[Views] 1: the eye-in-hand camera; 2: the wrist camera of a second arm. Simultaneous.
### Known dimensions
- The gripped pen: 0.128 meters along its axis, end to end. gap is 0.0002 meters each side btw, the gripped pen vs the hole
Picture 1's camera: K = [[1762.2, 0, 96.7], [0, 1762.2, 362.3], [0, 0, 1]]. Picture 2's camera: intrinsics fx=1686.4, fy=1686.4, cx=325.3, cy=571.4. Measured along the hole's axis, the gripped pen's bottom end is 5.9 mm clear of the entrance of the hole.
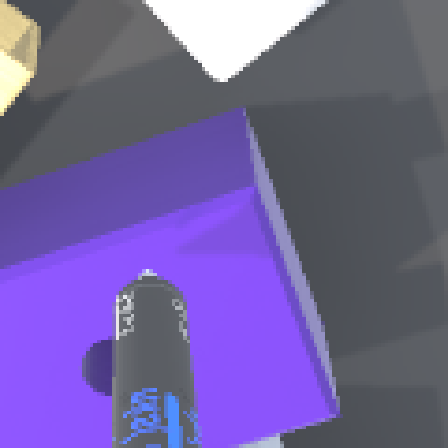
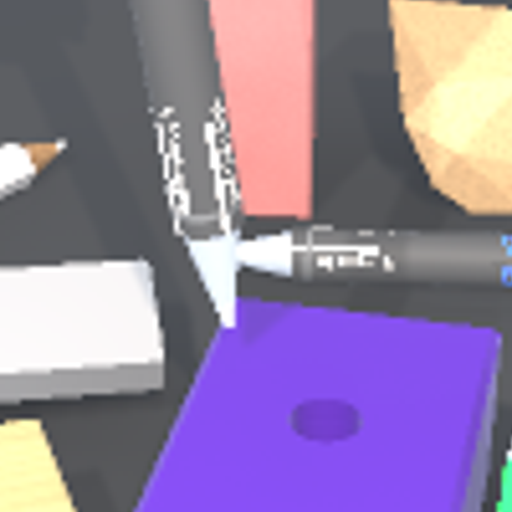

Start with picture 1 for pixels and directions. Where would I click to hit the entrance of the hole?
[114, 367]

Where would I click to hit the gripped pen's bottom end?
[148, 272]

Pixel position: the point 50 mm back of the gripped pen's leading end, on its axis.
[154, 412]

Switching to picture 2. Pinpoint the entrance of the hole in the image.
[325, 419]

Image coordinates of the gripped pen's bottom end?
[228, 326]

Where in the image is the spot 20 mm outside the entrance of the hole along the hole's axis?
[328, 296]

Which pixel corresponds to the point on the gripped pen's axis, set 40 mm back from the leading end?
[179, 51]

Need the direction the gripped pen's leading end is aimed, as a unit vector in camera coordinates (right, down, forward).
[0.13, 0.80, 0.59]

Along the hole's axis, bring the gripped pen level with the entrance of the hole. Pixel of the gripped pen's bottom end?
[229, 360]

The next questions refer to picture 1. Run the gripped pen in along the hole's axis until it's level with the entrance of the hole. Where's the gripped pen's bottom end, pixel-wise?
[147, 253]

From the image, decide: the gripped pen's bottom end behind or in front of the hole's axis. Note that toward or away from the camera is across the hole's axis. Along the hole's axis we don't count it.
in front

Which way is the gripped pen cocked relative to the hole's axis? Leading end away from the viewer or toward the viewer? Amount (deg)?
away, 9 degrees

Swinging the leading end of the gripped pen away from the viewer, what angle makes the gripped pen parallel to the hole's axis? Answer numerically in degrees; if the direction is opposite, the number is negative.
-9

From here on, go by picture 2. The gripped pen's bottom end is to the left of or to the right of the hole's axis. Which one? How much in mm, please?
left, 14 mm
